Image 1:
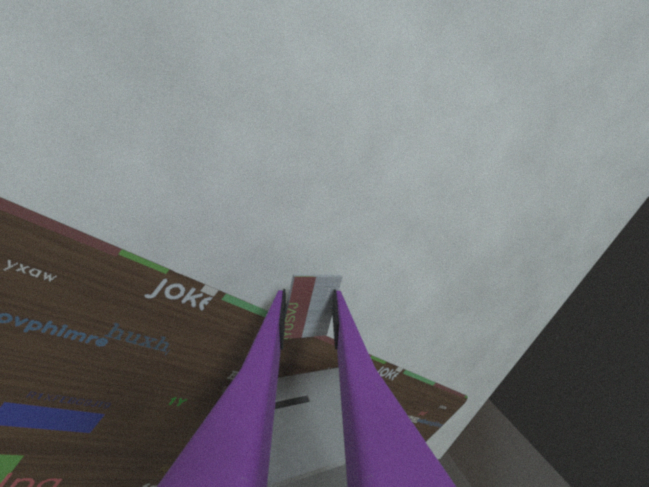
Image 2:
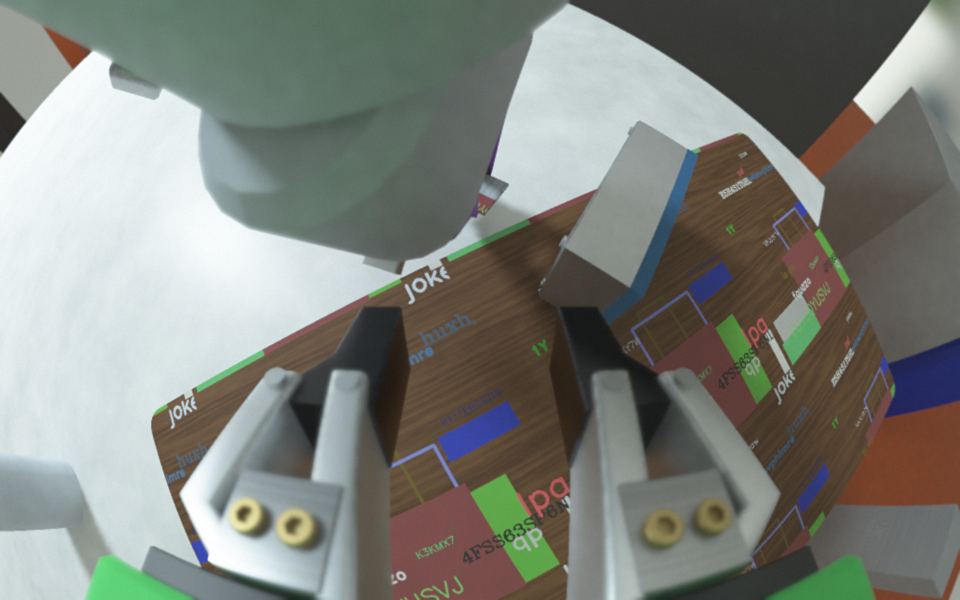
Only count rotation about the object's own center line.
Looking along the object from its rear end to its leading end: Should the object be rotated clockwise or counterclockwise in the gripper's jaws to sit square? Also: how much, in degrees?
24° clockwise
